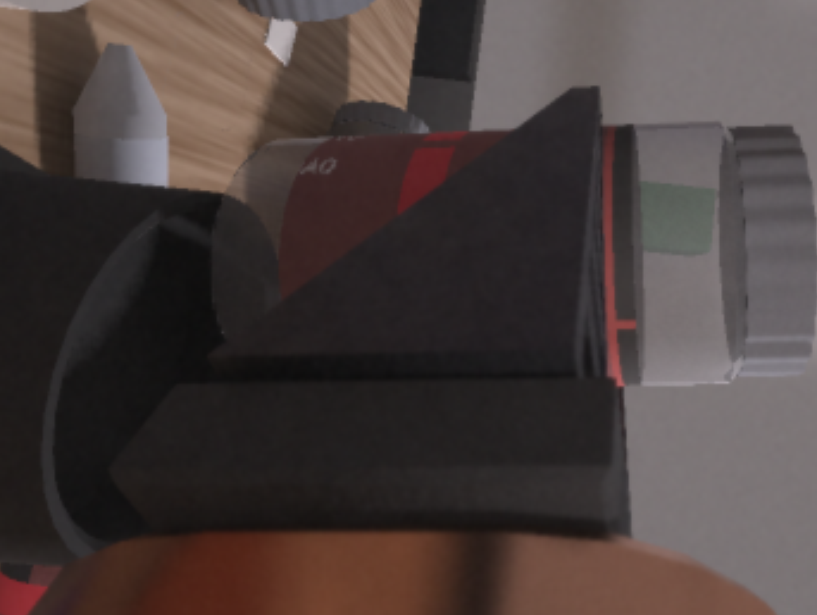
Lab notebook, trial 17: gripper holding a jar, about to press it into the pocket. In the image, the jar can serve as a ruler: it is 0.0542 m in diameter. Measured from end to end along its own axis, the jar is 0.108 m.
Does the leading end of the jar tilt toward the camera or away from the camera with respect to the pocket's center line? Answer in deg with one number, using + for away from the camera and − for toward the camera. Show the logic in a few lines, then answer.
If it were straight, the jar would be seen about 66° from end-on
It's seen about 59° from end-on
Its tail end leans 66 - 59 = 7° toward the camera, so its leading end points away from the camera
So: 7

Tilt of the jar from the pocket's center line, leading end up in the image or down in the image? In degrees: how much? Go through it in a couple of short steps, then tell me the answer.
Leading end at (290, 263)
50 mm back along its center line: (513, 256)
If it were straight, that would be at (517, 285)
The difference has a component of 24.8 px up in the image
At about 4.55 px/mm, that's 24.8 / 4.55 = 5.5 mm
Its tail end leans asin(5.5 / 50) = 6° that way, so its leading end points down in the image
So: down, 6°

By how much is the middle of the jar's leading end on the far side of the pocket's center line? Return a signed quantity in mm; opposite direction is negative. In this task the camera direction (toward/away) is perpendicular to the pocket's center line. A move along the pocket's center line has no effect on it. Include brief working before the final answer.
Leading end at (290, 263), pocket at (195, 368)
Gap along the axis ≈ 4.6 mm
Pushed straight in, it lands at (269, 261)
Its miss has a component of 49.8 px away from the camera
Scale that way ≈ 2.62 px/mm
Offset = 49.8 / 2.62 = 19.0 mm
So: 19.0

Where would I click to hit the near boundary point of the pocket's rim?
(74, 376)

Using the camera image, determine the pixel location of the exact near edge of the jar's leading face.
(209, 246)

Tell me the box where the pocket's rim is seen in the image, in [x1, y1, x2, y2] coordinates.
[66, 212, 274, 543]

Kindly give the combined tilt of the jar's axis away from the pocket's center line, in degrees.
10°
